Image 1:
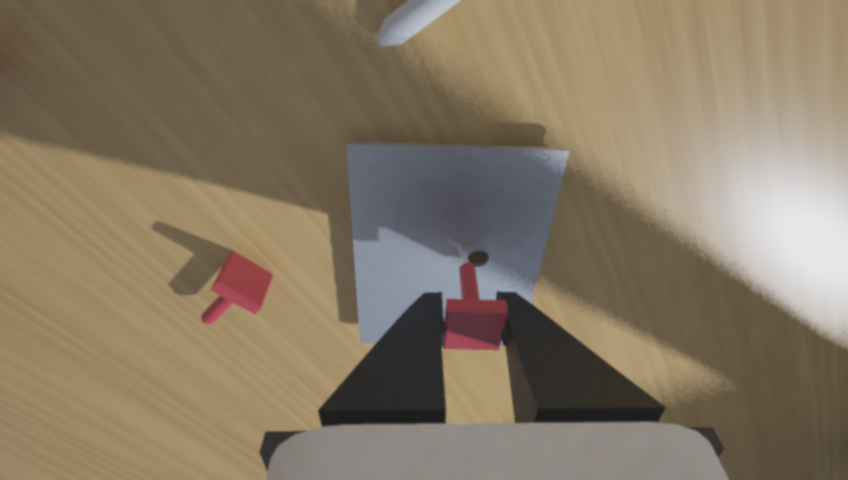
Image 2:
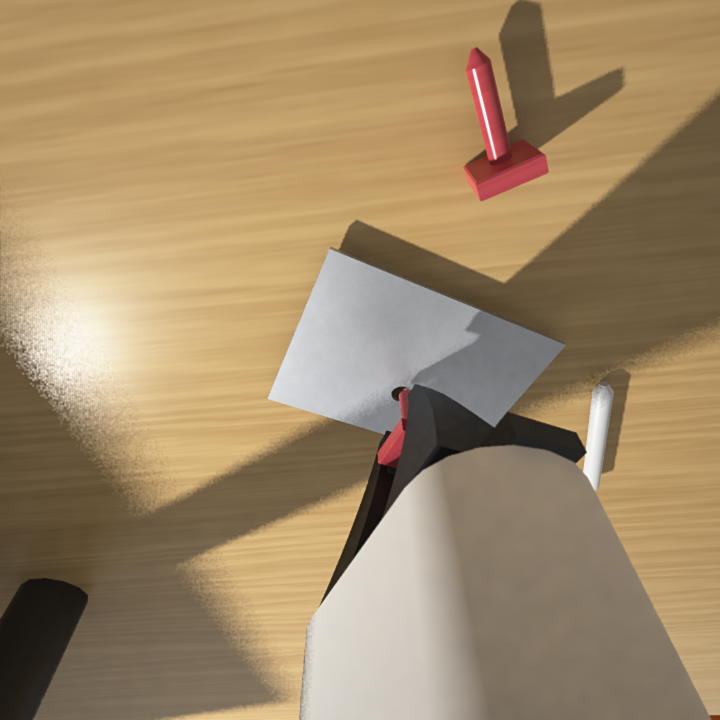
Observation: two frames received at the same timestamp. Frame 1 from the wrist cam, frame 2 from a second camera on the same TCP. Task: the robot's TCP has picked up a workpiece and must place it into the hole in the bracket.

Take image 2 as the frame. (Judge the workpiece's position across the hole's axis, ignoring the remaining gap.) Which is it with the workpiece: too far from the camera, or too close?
Too close to the camera, 3.9 mm.

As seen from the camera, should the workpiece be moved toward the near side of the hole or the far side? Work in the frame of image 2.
far

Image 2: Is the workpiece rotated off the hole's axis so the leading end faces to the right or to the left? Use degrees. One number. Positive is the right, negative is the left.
-0.3
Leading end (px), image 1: (466, 262)
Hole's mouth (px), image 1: (478, 258)
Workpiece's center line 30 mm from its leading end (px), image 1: (473, 326)
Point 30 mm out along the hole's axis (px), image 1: (488, 321)
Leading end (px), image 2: (406, 389)
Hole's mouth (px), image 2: (401, 394)
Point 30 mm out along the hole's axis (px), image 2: (407, 454)
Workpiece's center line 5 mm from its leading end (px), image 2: (407, 398)
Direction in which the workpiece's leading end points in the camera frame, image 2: [-0.01, -0.60, 0.80]
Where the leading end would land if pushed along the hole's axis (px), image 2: (405, 386)
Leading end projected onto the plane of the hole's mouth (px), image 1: (465, 259)

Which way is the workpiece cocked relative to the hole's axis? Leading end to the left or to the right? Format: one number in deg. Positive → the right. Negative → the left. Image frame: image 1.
0.5
